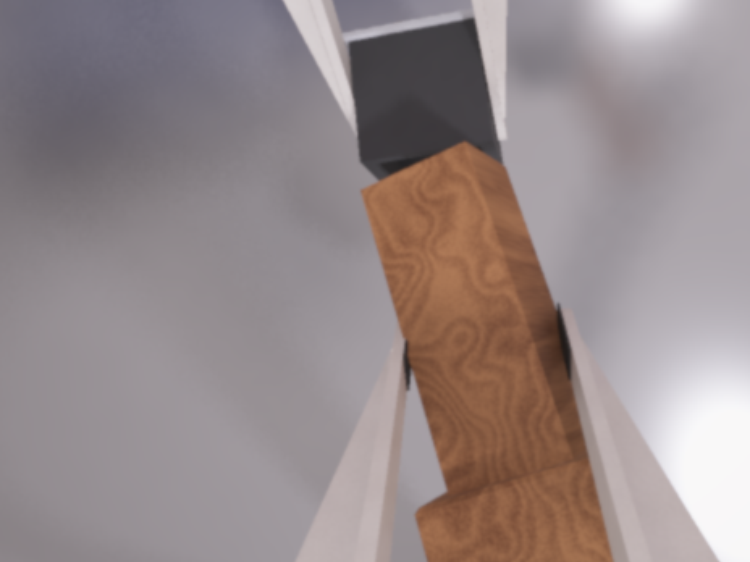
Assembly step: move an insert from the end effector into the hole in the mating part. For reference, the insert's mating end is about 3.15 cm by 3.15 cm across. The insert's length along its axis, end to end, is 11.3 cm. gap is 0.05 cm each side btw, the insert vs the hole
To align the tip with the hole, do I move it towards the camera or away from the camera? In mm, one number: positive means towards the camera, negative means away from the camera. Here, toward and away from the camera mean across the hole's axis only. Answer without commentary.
-37
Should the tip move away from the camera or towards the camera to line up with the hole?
away
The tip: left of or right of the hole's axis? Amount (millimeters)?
left, 1 mm
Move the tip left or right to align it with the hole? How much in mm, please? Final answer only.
right, 1 mm
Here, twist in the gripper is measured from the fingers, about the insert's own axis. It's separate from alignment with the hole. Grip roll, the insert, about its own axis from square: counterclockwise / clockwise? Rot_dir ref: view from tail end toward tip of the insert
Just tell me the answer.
counterclockwise
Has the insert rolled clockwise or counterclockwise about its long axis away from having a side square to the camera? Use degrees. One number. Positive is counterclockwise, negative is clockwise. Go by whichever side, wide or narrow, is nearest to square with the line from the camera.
+20
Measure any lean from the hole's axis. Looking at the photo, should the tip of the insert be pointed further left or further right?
It should be pointed further right.
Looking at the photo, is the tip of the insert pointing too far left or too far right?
It's pointing too far left.
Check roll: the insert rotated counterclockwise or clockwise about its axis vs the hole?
counterclockwise
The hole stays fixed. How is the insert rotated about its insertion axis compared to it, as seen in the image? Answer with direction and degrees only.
counterclockwise 14 degrees
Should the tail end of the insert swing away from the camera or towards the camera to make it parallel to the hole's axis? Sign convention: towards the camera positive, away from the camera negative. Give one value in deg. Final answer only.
-3
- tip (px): (436, 177)
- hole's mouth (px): (438, 169)
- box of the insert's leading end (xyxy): [360, 141, 505, 207]
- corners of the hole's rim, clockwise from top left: (378, 164), (480, 146), (491, 174), (402, 189)
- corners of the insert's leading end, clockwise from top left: (360, 190), (465, 141), (505, 166), (413, 207)
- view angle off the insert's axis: 71 degrees
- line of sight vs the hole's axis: 73 degrees
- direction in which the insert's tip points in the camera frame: [-0.31, -0.91, 0.27]
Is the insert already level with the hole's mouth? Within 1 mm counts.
no
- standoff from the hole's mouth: 14 mm
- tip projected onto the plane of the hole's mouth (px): (431, 131)
